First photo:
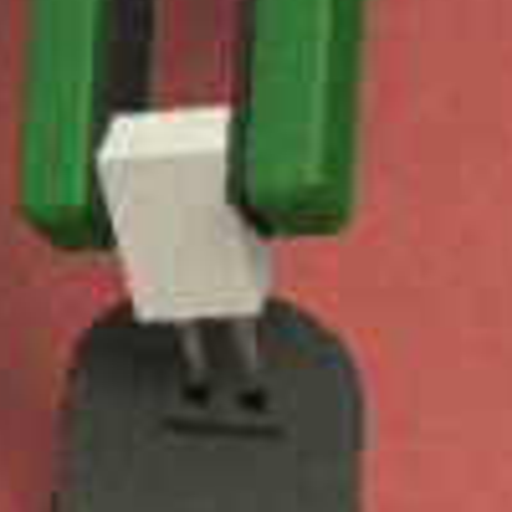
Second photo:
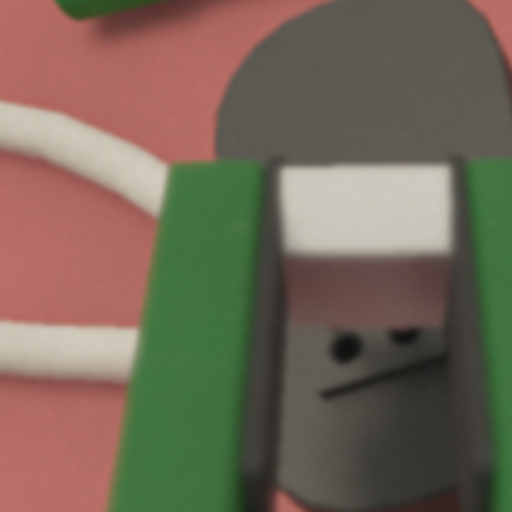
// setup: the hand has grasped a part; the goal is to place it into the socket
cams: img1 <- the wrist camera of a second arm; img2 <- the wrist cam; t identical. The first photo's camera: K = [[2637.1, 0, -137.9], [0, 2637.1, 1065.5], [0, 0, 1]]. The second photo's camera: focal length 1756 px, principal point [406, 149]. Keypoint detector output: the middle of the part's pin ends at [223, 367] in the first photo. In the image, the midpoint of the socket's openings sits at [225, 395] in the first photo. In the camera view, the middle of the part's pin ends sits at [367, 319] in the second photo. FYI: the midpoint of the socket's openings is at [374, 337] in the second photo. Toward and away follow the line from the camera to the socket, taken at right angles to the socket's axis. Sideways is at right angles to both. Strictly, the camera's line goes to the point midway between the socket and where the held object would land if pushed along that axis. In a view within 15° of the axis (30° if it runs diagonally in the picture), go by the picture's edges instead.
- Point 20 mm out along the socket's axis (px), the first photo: [254, 250]
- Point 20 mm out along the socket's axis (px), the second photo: [275, 216]
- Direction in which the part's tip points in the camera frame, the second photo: [-0.02, 0.38, 0.92]
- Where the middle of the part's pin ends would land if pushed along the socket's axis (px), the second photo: [383, 338]
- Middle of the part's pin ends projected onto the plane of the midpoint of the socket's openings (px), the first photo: [218, 391]
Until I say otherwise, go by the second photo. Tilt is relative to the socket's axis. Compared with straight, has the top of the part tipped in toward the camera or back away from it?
It has tipped 21 degrees in toward the camera.
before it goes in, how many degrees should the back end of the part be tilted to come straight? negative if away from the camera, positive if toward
-21°
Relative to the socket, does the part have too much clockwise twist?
Yes.
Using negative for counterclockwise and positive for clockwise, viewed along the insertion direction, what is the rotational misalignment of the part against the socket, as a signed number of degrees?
+10°
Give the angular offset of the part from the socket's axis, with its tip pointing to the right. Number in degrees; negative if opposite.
-10
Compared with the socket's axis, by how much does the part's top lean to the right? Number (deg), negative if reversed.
+10
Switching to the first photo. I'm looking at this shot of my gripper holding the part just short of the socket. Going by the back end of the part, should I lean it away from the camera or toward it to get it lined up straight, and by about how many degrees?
Toward the camera, 13°
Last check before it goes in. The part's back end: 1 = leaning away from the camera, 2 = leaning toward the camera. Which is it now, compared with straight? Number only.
1
